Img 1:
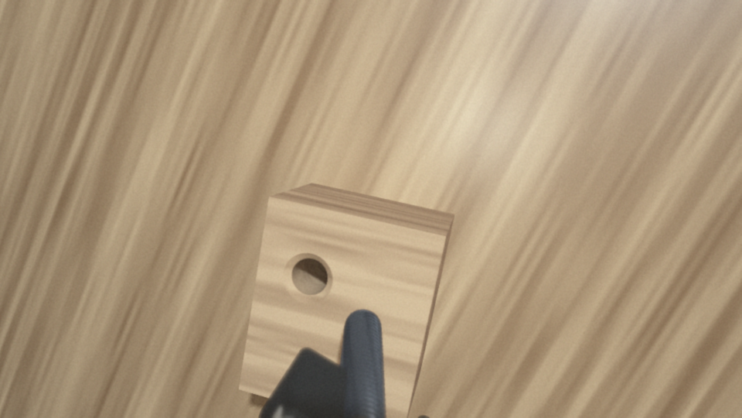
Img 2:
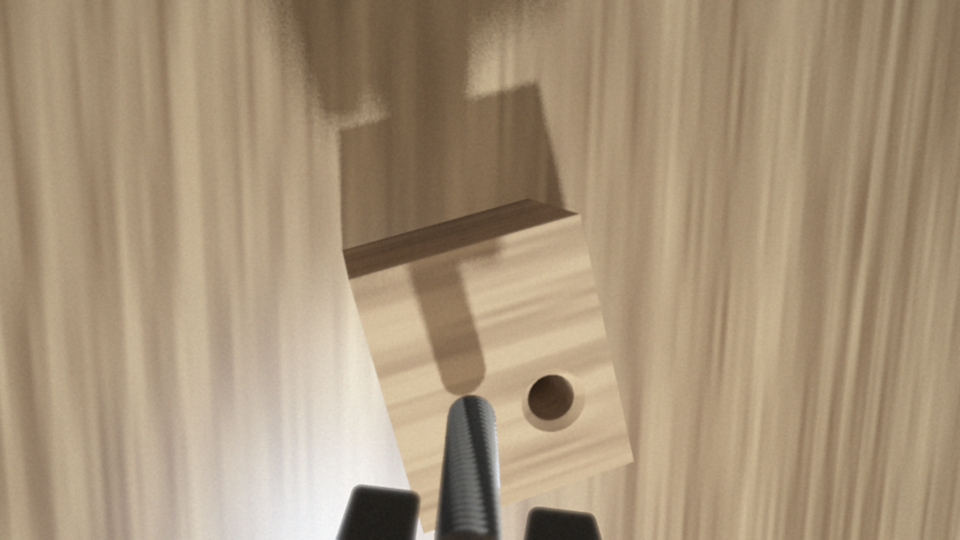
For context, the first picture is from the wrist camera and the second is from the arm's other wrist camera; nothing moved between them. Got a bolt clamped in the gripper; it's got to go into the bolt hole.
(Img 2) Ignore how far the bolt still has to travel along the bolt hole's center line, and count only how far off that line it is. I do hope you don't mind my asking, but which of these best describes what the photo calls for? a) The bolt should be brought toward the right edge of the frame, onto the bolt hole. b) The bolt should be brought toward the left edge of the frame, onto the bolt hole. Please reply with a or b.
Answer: a

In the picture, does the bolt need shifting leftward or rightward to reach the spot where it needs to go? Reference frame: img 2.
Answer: It needs shifting rightward.

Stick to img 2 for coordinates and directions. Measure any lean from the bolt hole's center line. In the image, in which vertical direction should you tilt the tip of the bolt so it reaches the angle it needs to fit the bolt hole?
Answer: Down

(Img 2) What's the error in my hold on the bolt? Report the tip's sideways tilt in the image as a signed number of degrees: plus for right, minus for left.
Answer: 12°

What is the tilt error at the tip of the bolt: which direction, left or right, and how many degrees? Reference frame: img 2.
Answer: Right, 12°
